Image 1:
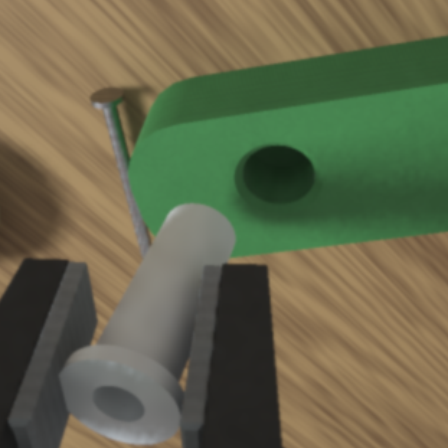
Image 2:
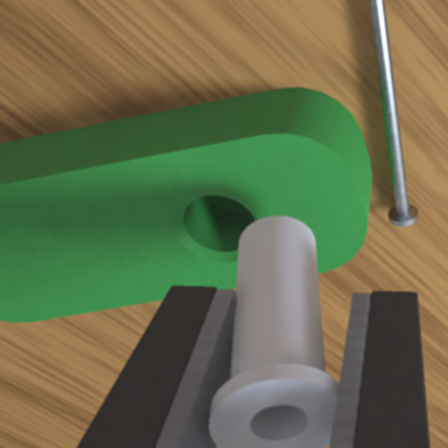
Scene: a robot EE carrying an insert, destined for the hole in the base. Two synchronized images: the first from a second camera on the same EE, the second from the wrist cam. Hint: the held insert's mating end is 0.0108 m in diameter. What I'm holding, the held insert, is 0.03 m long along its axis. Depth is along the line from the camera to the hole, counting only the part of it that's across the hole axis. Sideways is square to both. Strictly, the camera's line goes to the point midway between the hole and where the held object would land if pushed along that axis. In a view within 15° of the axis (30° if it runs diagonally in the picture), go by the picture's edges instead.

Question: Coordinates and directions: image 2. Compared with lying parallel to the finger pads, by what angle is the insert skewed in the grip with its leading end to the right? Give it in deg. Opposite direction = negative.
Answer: -11
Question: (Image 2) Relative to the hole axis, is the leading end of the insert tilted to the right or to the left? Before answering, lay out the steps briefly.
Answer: Leading end at (277, 245)
30 mm back along its center line: (279, 422)
If it were straight, that would be at (232, 423)
The difference has a component of 44.4 px to the right
At about 9.36 px/mm, that's 44.4 / 9.36 = 4.7 mm
Its rear end leans asin(4.7 / 30) = 9° that way, so its leading end points to the left
=> Left
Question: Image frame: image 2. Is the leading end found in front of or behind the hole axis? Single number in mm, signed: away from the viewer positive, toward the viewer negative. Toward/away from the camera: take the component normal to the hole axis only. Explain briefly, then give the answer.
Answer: Image 2: leading end at (277, 245), hole at (218, 229)
Image 1: leading end at (200, 232), hole at (278, 180)
Let g be the gap along the axis, d the offset away from image 2's camera, and s the offset to the right in image 2
s ≈ 9.0 mm
In image 2 it looks -0.4 mm out along the axis: 0.65 g + 0.76 d - 0.05 s = -0.4
In image 1 it looks 8.6 mm out along the axis: 0.59 g - 0.76 d - 0.26 s = 8.6
Solving: g = 8.9 mm, d = -7.5 mm
=> -7.5
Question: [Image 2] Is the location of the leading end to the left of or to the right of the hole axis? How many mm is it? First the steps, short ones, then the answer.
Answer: Leading end at (277, 245), hole at (218, 229)
Gap along the axis ≈ 8.7 mm
Pushed straight in, it lands at (286, 209)
Its miss has a component of 59.5 px to the right
Scale that way ≈ 6.6 px/mm
Offset = 59.5 / 6.6 = 9.0 mm
=> Right, 9.0 mm
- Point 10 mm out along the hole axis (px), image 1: (275, 221)
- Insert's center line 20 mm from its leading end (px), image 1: (151, 335)
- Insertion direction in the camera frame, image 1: [0.04, -0.57, 0.82]
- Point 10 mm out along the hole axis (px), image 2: (201, 271)
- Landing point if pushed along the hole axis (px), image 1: (207, 196)
